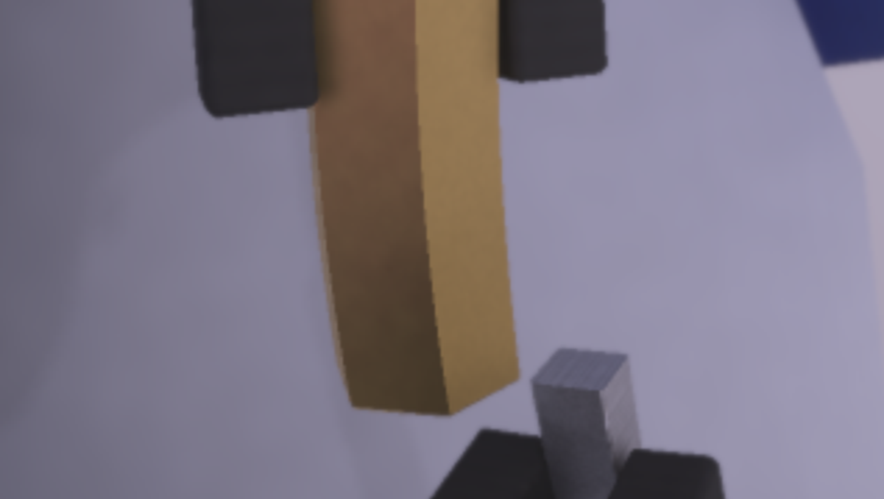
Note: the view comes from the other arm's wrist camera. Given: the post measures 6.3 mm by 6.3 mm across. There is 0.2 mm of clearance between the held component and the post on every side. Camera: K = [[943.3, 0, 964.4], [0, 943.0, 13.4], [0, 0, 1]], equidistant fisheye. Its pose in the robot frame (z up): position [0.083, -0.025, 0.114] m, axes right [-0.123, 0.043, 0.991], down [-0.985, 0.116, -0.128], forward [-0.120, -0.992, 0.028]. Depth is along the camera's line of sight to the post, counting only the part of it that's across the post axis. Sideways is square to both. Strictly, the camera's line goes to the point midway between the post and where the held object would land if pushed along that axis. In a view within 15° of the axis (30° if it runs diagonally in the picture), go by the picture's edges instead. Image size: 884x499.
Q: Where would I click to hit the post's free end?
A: [579, 368]
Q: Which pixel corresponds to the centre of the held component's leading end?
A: [426, 376]
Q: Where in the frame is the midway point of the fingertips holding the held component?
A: [399, 86]
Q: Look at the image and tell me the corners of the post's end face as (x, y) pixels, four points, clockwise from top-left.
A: [559, 347], [629, 354], [603, 391], [528, 382]
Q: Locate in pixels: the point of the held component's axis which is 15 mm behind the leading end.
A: [403, 179]
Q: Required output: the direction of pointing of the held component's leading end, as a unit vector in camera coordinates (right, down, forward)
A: [-0.03, 1.00, 0.06]
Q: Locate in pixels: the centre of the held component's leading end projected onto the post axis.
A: [576, 343]
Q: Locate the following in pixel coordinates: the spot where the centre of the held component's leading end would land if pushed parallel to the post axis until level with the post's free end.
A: [432, 401]
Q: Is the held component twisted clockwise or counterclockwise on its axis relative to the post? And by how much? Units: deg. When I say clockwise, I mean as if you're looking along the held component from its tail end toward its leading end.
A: 16° clockwise
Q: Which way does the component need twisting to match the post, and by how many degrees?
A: Counterclockwise, 16°
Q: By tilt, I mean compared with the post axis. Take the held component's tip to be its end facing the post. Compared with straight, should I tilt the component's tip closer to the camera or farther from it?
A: Farther from the camera.
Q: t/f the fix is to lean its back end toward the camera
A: true
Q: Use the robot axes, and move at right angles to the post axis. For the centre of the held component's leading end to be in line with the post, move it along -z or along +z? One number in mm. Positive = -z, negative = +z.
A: -9.5
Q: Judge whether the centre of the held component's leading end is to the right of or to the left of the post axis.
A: Left
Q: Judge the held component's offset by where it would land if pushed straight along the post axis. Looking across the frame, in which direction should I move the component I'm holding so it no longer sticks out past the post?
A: To the right.
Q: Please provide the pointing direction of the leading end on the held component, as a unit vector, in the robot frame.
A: [-0.99, 0.05, -0.16]
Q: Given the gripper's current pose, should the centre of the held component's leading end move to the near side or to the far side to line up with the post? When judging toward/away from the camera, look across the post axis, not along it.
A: Far side
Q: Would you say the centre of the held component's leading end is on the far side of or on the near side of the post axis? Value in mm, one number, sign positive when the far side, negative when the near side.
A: -2.3
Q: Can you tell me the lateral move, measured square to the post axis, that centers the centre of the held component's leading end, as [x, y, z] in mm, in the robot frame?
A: [-1.2, -7.7, 9.5]
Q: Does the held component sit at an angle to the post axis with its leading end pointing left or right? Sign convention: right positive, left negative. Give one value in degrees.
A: -3
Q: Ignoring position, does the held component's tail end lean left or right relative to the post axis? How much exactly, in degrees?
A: 3° right
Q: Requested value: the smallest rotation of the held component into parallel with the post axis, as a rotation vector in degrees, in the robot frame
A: [0, 2, 3]
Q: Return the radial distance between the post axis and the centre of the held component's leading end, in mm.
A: 12.3
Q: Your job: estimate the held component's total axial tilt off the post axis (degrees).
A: 4
